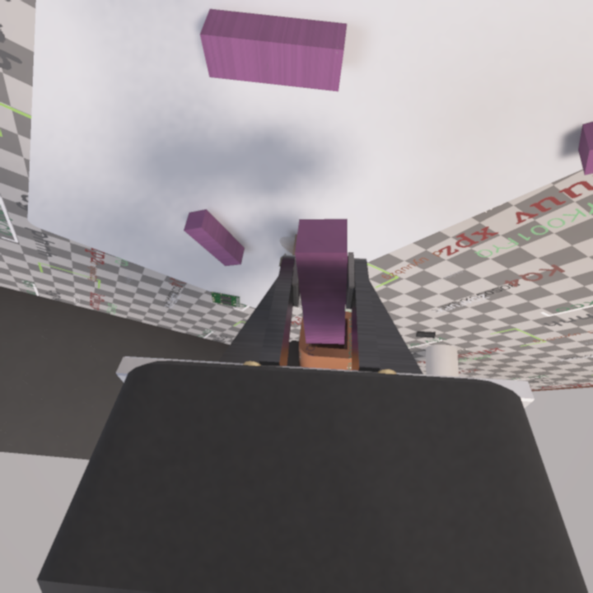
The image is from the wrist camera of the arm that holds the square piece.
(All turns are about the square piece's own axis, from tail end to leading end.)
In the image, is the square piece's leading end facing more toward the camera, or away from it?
Away
